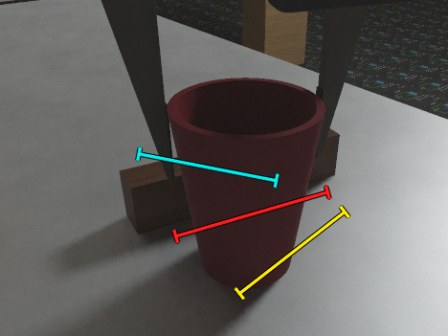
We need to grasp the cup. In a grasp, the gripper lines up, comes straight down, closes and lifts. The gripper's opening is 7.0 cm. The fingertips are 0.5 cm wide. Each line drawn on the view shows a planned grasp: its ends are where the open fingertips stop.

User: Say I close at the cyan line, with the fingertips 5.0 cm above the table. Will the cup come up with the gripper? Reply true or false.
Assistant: true
